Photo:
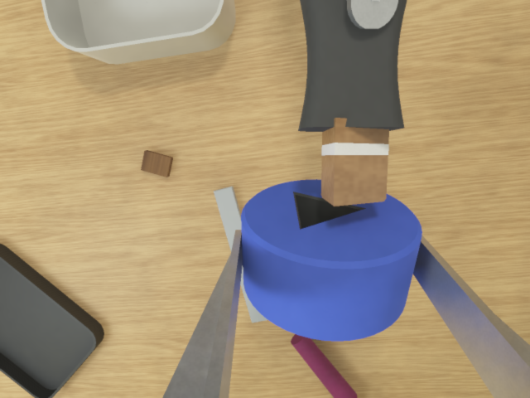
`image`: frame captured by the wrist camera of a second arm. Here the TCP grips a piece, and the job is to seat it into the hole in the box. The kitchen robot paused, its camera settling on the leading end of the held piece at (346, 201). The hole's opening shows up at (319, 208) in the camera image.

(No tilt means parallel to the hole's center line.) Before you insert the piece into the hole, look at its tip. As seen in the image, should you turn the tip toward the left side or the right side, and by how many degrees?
The left side, 4 degrees

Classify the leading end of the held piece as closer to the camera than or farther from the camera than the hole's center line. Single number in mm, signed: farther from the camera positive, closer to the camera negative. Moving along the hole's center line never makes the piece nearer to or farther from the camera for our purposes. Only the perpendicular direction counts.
-14.2

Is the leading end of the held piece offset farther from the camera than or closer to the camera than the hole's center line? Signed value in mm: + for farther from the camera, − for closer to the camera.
-14.2

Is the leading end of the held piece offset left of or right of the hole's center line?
right

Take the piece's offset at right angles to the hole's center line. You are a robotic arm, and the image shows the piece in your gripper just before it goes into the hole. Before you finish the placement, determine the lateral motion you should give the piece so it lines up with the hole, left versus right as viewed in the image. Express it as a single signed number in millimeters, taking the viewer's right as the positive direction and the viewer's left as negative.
-11.1 mm

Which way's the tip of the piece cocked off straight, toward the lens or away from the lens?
Toward

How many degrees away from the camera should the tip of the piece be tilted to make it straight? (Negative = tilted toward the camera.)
18°
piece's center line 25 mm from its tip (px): (348, 138)
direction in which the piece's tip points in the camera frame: [0.00, 0.99, 0.12]
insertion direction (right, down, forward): [0.00, 0.90, 0.44]

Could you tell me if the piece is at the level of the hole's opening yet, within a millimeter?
no
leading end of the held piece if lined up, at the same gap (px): (321, 185)
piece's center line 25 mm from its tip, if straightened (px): (353, 141)
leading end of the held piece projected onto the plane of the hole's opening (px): (343, 226)
